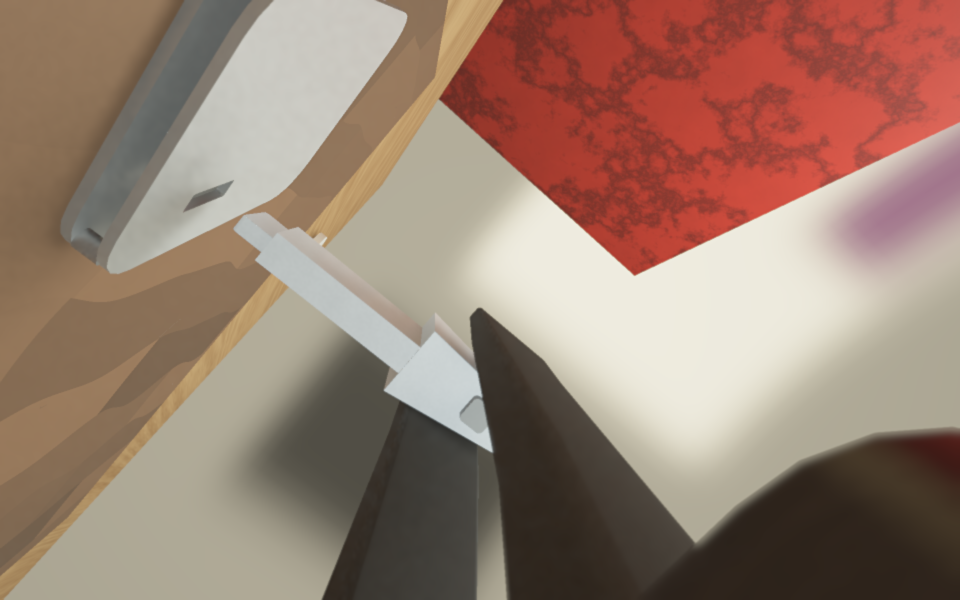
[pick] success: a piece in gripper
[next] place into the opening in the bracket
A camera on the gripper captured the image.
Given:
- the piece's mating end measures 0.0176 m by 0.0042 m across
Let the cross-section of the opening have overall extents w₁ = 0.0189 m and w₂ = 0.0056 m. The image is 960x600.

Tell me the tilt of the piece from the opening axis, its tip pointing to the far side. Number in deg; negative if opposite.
0
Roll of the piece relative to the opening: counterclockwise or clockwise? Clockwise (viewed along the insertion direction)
clockwise
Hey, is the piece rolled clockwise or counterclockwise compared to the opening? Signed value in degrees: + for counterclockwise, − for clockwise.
-14
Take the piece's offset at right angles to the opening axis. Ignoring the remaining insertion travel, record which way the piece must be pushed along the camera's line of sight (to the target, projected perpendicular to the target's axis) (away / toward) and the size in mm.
Away, 2.7 mm
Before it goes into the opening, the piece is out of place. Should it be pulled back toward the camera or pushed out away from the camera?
Pushed out
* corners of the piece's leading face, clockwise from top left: (244, 214), (265, 212), (255, 224), (232, 228)
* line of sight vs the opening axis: 75°
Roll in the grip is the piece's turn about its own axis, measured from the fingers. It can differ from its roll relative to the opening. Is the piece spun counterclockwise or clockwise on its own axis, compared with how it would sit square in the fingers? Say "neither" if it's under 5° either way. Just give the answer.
neither
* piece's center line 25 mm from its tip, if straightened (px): (334, 287)
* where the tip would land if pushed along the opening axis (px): (211, 188)
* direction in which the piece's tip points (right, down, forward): [-0.75, -0.63, -0.17]
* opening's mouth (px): (209, 195)
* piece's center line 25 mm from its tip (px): (334, 287)
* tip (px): (250, 220)
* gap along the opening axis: 11.0 mm
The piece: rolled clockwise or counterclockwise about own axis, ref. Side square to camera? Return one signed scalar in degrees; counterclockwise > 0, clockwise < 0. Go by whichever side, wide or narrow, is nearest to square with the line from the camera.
13
